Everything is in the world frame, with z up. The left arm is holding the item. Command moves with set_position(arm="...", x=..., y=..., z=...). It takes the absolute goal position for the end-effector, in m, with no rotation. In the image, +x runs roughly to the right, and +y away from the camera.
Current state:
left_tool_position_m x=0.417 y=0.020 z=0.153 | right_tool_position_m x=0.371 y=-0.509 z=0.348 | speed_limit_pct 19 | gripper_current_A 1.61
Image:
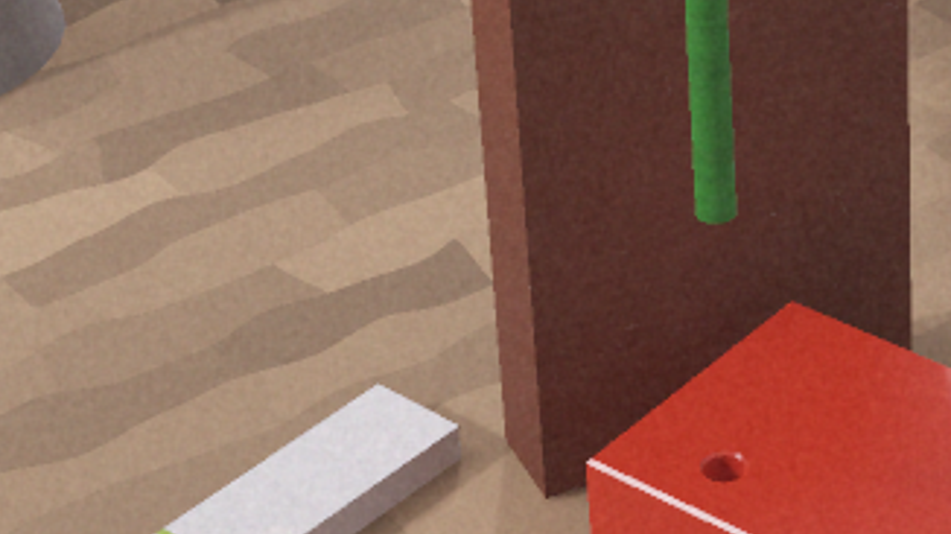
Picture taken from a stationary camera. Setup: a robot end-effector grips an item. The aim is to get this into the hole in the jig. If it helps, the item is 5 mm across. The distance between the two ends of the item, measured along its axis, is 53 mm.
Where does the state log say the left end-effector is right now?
x=0.417 y=0.020 z=0.153
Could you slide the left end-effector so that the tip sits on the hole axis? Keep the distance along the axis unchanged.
set_position(arm="left", x=0.417, y=0.022, z=0.153)
